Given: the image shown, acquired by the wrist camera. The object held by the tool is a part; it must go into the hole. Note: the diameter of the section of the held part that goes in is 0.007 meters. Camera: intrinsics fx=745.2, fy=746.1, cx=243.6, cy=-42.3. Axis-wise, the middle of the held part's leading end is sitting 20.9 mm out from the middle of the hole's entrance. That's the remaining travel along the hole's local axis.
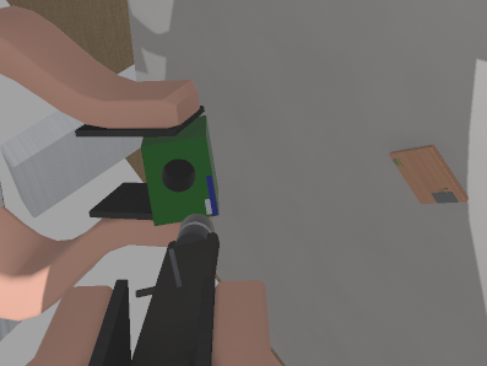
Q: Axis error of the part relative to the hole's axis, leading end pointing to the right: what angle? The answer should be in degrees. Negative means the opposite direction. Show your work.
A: Leading end at x=197, y=230
30 mm back along its center line: x=181, y=298
If it were straight, that would be at x=194, y=315
The difference has a component of 14.0 px to the left
At about 6.21 px/mm, that's 14.0 / 6.21 = 2.3 mm
Its back end leans asin(2.3 / 30) = 4° that way, so its leading end points to the right
=> 4
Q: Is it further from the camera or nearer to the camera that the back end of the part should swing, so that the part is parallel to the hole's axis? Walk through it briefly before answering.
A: If it were straight, the part would be seen about 25° from end-on
It's seen about 21° from end-on
Its back end leans 25 - 21 = 4° nearer to the camera, so its leading end points further from the camera
=> Further
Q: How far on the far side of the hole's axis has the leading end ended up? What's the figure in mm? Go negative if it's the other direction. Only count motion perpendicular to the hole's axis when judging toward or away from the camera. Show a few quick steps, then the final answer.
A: Leading end at x=197, y=230, hole at x=178, y=175
Gap along the axis ≈ 20.9 mm
Pushed straight in, it lands at x=198, y=188
Its miss has a component of 12.0 px further from the camera
Scale that way ≈ 4.24 px/mm
Offset = 12.0 / 4.24 = 2.8 mm
=> 2.8
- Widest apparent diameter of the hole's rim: 34 px
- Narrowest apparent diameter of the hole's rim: 33 px
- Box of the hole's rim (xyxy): [161, 158, 195, 192]
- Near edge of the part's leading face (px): x=198, y=213
